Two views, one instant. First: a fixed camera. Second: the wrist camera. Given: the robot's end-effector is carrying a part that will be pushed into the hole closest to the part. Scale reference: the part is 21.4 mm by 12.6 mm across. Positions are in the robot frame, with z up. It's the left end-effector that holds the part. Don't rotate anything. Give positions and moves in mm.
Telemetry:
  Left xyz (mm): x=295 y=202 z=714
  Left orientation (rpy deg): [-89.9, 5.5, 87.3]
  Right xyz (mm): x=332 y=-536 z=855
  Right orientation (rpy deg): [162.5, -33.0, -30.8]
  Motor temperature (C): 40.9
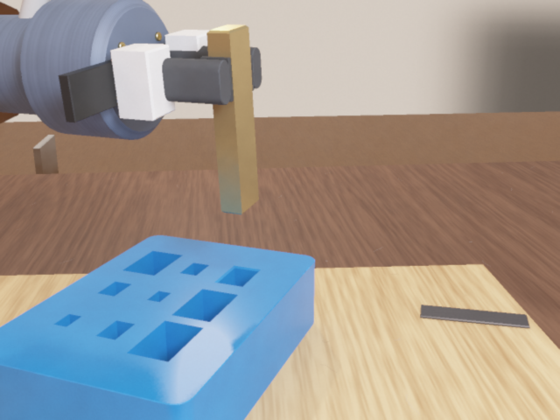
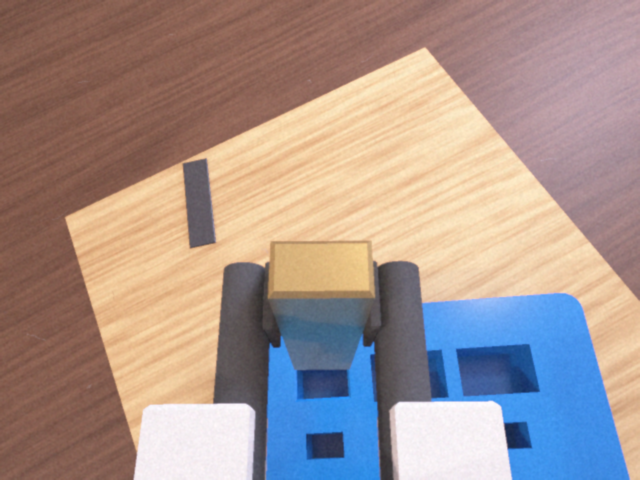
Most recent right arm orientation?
[162.5, -33.0, -30.8]
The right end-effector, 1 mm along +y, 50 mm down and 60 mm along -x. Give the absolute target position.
x=272 y=-535 z=805
